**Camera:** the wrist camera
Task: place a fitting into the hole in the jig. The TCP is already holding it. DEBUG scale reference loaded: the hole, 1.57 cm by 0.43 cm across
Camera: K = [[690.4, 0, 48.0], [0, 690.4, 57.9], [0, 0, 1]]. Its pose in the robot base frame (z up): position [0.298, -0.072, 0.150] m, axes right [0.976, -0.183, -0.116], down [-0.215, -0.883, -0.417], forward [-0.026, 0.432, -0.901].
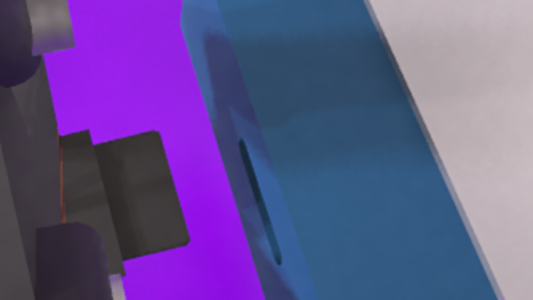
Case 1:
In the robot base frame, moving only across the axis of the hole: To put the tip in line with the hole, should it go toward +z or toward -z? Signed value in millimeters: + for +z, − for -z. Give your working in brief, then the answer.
Move toward the bottom of the picture ≈ 3.7 mm, along [0.00, -0.98, -0.21]
Move away from the viewer ≈ 4.5 mm, along [0.00, 0.21, -0.98]
z: 3.7 × -0.21 + 4.5 × -0.98 = -5.2 mm
=> -5.2
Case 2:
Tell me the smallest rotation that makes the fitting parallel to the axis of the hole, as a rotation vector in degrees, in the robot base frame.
[0, 0, -2]
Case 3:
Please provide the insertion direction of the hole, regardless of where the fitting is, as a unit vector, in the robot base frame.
[1.00, 0.00, 0.00]
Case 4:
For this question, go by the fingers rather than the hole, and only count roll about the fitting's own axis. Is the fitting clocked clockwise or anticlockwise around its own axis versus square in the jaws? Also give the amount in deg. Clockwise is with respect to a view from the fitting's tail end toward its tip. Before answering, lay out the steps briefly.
Across its tip, its midline runs from (158, 132) to (190, 241)
Square in the fingers, that would run from (162, 133) to (185, 236)
So it's rolled about 28° anticlockwise
=> Anticlockwise, 28°
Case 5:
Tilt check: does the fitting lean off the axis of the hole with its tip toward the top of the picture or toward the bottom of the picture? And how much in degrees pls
Up, 2°
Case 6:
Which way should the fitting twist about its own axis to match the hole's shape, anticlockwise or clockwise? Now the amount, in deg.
Anticlockwise, 8°
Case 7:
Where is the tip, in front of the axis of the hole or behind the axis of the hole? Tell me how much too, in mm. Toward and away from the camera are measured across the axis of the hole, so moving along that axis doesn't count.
In front, 4.5 mm
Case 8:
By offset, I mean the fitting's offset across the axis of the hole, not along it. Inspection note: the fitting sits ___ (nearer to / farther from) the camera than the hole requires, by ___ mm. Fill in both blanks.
Nearer to, 4.5 mm
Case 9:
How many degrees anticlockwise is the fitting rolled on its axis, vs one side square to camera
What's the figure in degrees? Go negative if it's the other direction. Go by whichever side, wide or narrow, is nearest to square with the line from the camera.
5
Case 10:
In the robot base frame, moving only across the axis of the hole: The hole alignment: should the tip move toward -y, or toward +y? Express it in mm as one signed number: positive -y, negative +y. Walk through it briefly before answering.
Move toward the bottom of the picture ≈ 3.7 mm, along [0.00, -0.98, -0.21]
Move away from the viewer ≈ 4.5 mm, along [0.00, 0.21, -0.98]
y: 3.7 × -0.98 + 4.5 × 0.21 = -2.7 mm
=> 2.7
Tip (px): (173, 185)
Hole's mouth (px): (259, 199)
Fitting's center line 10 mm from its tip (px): (91, 206)
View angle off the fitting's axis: 84°
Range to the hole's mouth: 9.0 cm
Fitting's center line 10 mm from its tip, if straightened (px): (90, 203)
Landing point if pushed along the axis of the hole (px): (259, 167)
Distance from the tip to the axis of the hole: 5.8 mm
